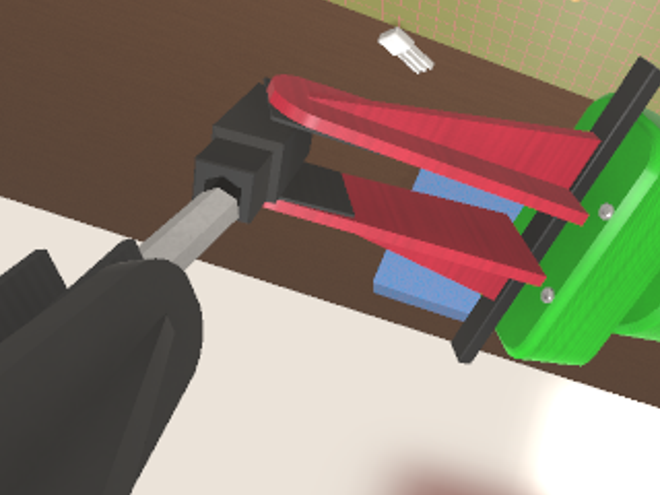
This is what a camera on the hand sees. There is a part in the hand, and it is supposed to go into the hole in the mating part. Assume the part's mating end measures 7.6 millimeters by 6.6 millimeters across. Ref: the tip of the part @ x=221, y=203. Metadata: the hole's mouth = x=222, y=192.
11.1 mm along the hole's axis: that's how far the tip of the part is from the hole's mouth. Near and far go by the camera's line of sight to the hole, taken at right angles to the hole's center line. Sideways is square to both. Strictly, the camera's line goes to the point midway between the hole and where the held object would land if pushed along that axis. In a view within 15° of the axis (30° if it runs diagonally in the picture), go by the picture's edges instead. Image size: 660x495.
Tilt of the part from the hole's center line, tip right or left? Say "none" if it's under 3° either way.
right
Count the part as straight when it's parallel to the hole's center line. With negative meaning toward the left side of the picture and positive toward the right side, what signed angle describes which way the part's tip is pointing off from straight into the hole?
+6°
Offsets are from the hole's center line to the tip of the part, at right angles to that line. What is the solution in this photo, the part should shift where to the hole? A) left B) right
A
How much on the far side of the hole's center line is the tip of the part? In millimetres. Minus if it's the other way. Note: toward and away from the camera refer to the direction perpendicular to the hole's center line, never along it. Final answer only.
-6.4
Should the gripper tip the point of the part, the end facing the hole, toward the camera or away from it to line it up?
Away from it
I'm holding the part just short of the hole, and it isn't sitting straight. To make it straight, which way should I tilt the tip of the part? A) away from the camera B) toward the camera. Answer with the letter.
A
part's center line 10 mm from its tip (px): x=188, y=234
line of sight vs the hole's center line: 37°
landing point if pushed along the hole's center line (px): x=245, y=175
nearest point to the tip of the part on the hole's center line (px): x=198, y=221
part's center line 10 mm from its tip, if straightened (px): x=197, y=233
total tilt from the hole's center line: 10°
